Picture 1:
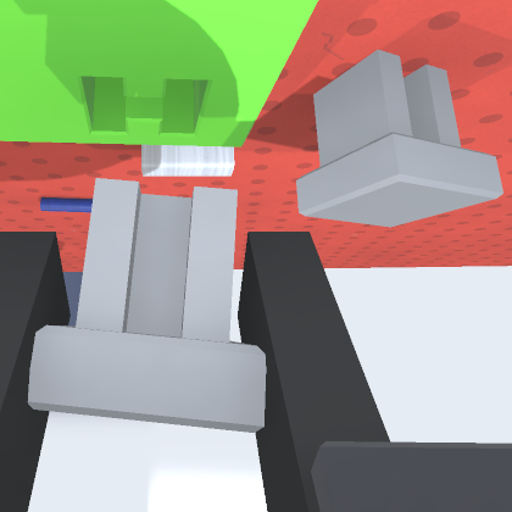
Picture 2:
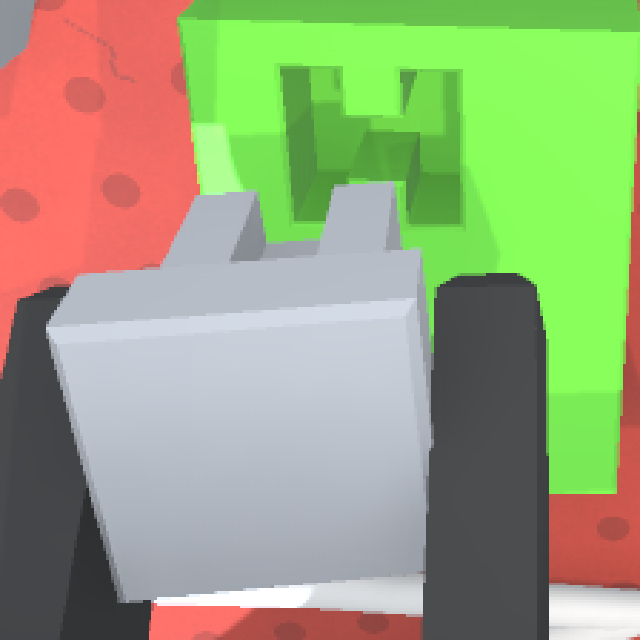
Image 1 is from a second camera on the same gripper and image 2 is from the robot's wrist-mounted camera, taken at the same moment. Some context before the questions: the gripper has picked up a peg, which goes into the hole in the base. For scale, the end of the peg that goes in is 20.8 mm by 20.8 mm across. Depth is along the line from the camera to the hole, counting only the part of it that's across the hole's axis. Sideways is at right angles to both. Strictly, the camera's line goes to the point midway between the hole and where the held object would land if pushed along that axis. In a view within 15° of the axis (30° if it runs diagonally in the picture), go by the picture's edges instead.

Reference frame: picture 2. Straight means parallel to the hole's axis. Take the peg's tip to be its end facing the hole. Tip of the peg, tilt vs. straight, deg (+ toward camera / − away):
-4°

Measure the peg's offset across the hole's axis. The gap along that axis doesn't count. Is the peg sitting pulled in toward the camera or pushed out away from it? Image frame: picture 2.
Pushed out away from the camera, 6.2 mm.

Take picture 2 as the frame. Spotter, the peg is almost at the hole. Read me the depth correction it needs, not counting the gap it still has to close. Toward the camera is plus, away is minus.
+6.2 mm

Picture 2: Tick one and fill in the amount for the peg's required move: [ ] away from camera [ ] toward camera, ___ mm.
Toward camera, 6.2 mm

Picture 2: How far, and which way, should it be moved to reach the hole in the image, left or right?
1.9 mm right

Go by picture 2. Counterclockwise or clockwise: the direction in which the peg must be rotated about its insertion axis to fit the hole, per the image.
clockwise

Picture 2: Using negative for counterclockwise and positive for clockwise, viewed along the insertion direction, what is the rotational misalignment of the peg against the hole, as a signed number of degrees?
-4°

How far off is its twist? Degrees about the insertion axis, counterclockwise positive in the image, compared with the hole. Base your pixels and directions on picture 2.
+4

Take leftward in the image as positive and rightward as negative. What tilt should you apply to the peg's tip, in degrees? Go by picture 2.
-4°

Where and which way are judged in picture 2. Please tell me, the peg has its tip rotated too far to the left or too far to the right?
Too far to the left.
